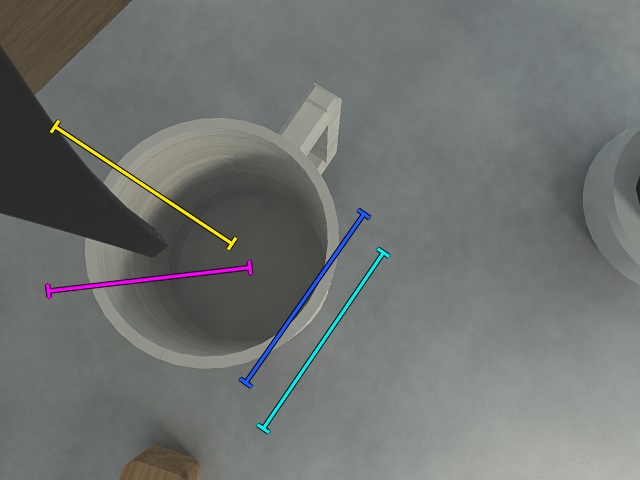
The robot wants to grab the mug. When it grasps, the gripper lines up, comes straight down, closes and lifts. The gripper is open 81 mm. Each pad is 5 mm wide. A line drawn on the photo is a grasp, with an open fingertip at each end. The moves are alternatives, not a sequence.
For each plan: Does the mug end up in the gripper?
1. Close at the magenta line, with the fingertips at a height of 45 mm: Yes
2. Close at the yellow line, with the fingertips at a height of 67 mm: Yes
